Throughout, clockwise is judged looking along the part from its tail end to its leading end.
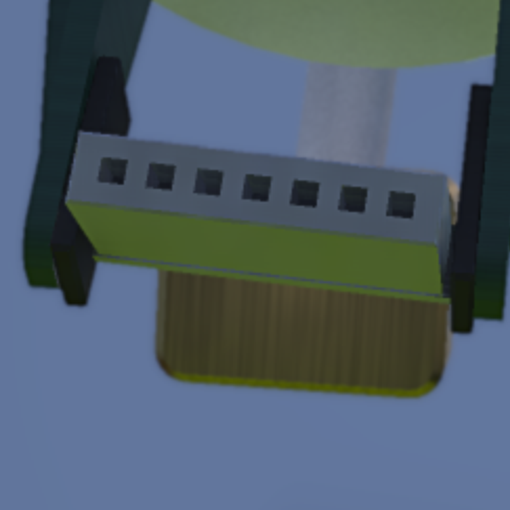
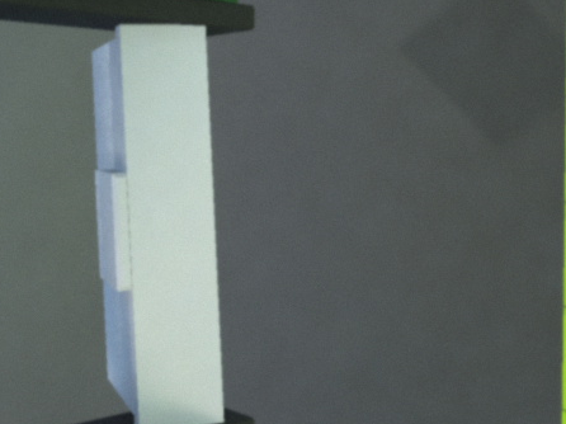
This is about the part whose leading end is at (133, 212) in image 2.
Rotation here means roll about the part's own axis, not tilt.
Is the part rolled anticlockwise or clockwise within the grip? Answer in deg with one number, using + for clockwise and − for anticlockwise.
-3
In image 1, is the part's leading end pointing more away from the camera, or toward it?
Toward
